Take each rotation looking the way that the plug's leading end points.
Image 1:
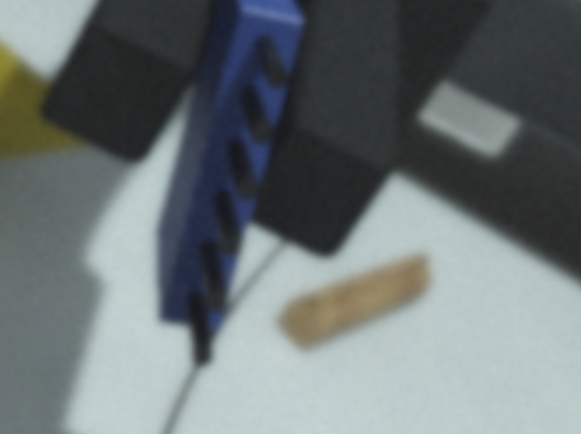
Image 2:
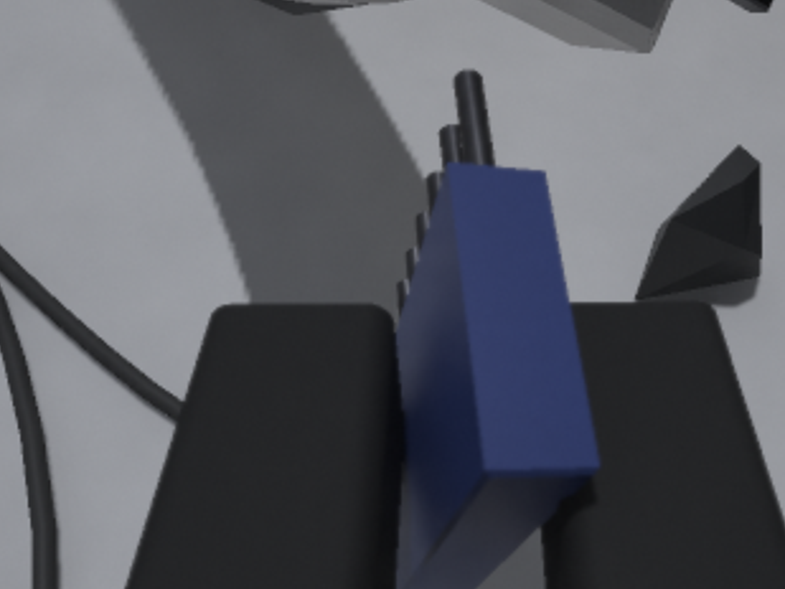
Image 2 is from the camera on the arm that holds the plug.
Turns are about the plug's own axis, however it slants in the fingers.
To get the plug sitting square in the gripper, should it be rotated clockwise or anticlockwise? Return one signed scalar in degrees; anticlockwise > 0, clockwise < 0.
13
